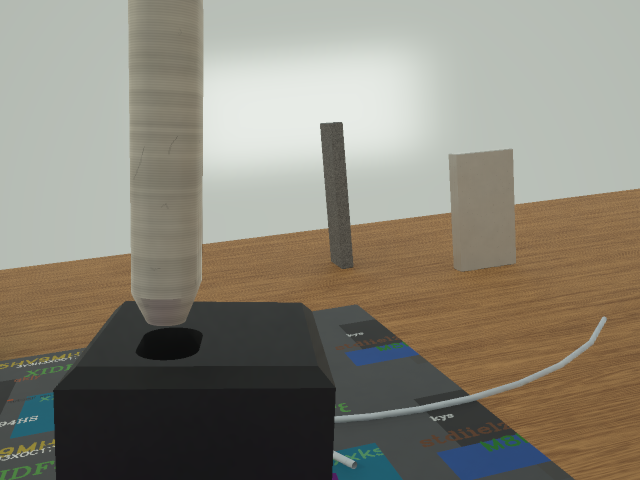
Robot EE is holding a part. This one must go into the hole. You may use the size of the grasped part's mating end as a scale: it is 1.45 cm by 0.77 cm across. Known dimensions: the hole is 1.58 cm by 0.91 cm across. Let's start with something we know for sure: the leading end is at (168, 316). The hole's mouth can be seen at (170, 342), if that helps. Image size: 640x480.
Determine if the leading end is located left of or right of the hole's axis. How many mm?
Left, 0.3 mm

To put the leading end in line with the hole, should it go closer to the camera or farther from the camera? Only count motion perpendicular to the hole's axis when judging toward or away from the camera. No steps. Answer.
Farther
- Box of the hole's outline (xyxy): [135, 327, 202, 360]
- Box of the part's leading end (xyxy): [146, 307, 188, 326]
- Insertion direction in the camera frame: [-0.04, 0.99, 0.16]
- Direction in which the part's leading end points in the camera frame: [-0.04, 0.99, 0.16]
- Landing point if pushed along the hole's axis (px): (168, 383)
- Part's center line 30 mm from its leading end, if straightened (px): (167, 71)
